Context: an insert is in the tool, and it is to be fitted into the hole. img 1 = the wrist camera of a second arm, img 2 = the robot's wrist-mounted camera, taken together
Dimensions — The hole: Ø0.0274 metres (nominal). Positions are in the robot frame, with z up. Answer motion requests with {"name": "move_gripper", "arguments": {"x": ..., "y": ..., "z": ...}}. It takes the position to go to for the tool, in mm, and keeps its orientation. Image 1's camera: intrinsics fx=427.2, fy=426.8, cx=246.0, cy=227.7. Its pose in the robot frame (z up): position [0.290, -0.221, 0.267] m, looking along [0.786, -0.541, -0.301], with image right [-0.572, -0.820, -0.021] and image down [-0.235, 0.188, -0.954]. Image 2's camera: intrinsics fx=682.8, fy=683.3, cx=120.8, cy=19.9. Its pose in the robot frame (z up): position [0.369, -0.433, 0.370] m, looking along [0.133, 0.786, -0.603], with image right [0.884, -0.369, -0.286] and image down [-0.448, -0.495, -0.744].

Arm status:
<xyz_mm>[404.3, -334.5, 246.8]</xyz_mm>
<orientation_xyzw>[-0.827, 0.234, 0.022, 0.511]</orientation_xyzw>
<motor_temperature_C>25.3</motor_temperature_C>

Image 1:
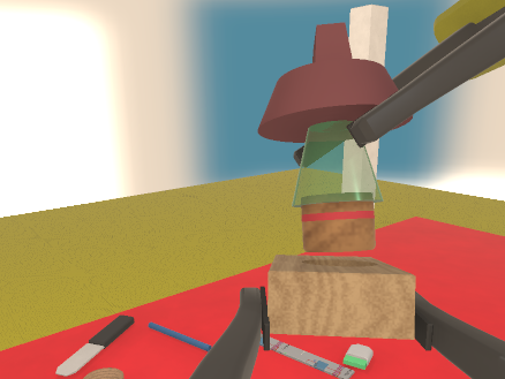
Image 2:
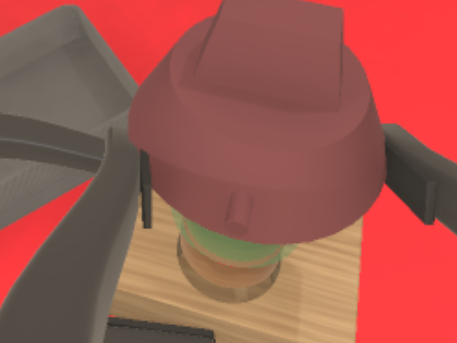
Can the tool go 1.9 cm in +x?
{"name": "move_gripper", "arguments": {"x": 423.3, "y": -334.5, "z": 246.8}}
